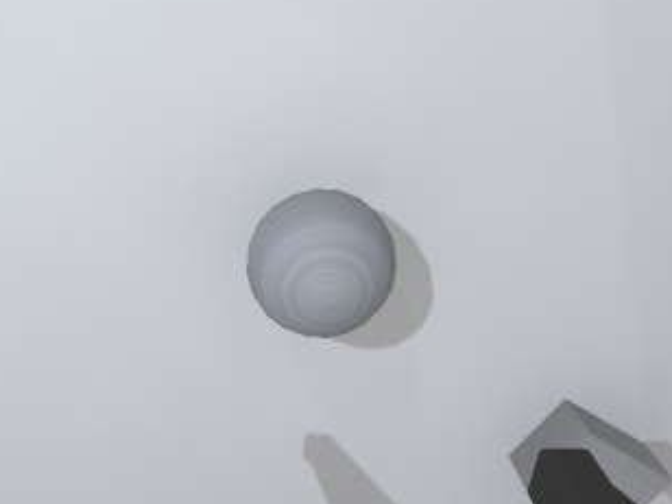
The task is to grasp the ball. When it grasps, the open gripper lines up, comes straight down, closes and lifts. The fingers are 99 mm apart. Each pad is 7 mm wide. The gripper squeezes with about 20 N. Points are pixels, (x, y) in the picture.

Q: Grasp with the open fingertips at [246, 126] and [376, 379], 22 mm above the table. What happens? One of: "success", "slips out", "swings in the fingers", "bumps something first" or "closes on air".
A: success
